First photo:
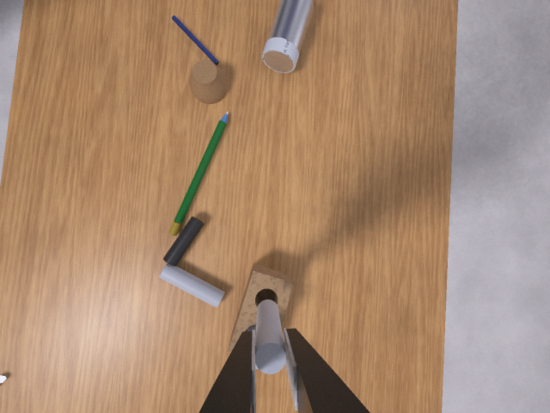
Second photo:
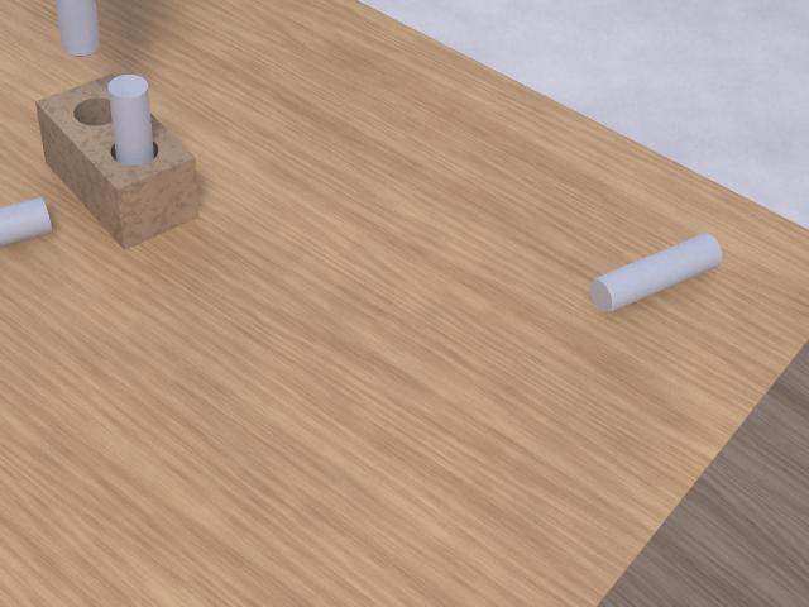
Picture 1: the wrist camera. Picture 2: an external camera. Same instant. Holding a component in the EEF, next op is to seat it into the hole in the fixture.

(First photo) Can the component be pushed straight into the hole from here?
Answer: No. Tilt the component's rear end 2° nearer to the camera, pivoting on its leading end. Shift the component 4 mm further from the camera. Then guide it straight in.
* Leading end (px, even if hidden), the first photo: (267, 309)
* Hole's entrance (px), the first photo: (266, 300)
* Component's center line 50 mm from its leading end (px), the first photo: (269, 348)
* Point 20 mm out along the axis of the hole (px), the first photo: (267, 308)
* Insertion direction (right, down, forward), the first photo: [-0.07, 0.05, 1.00]
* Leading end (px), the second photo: (81, 46)
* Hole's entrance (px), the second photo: (96, 111)
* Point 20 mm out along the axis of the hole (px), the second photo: (92, 72)
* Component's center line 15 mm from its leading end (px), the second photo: (77, 15)
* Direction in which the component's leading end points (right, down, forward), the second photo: [-0.09, 0.66, 0.75]
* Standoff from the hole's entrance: 32 mm
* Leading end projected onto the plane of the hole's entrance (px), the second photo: (89, 109)
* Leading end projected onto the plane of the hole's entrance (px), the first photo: (265, 295)
